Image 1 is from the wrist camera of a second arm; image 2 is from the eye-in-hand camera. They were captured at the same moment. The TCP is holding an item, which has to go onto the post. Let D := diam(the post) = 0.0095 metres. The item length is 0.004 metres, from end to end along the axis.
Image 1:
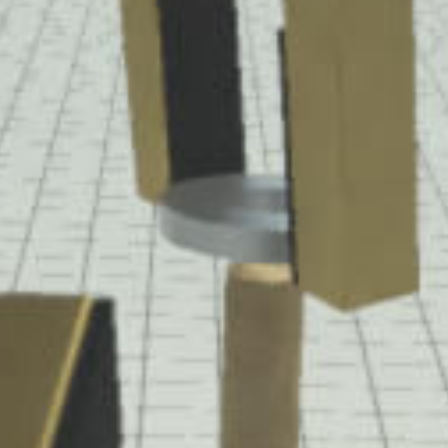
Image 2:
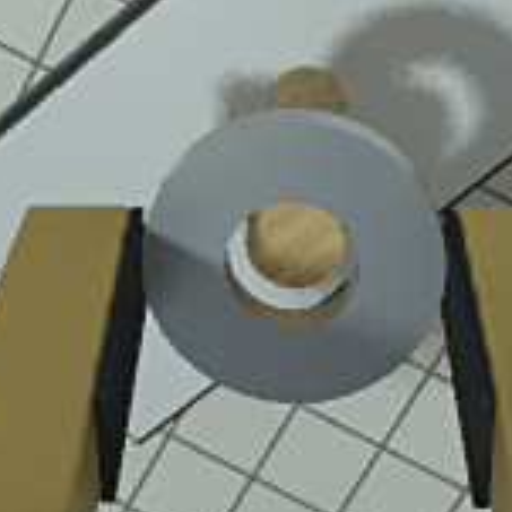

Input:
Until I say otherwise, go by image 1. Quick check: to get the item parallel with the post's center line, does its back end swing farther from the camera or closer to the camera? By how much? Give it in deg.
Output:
0°
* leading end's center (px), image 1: (275, 234)
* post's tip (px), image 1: (265, 270)
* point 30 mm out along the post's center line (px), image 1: (275, 20)
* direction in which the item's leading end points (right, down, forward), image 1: [-0.04, 0.98, 0.19]
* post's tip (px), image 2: (294, 242)
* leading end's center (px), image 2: (293, 249)
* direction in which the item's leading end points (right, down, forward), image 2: [0.10, -0.28, 0.96]
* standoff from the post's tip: 4.4 mm
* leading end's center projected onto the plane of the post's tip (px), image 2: (294, 231)
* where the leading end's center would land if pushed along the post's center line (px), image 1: (274, 270)
